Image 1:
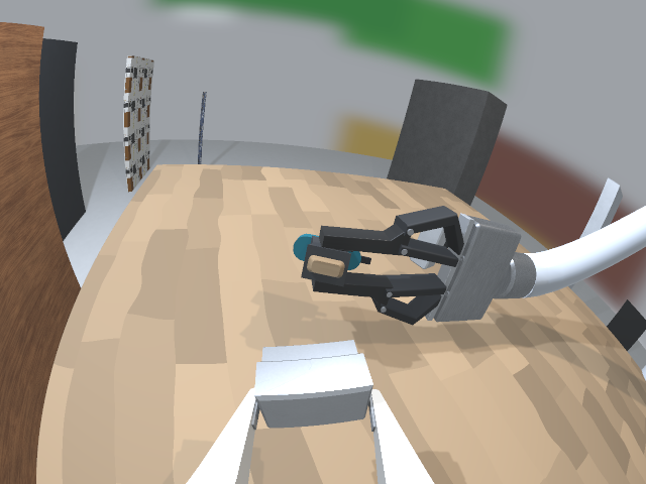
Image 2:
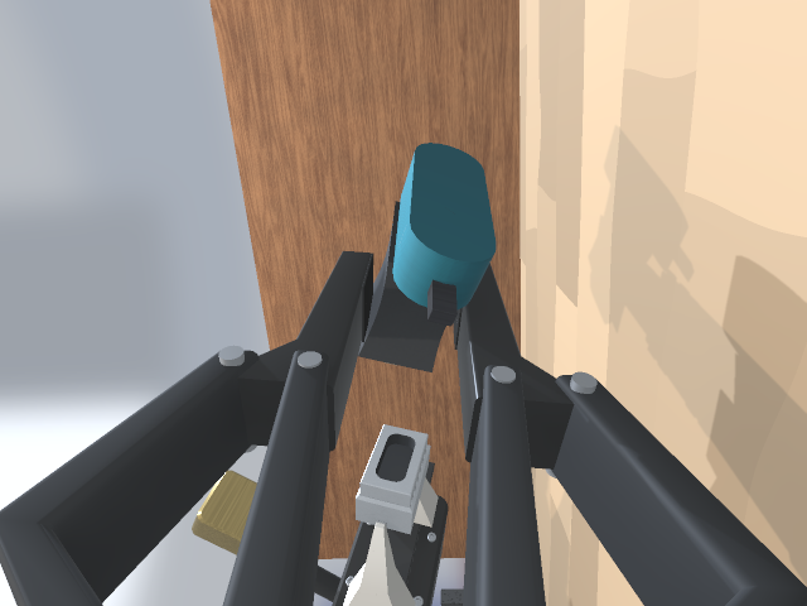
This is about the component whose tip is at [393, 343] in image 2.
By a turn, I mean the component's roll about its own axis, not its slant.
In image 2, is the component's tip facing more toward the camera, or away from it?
away
